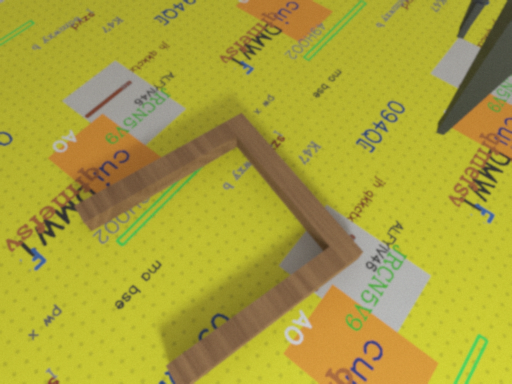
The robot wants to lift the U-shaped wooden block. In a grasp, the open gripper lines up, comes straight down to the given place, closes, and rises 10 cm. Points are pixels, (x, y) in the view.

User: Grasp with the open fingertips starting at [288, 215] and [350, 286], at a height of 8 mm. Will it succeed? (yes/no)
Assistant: yes
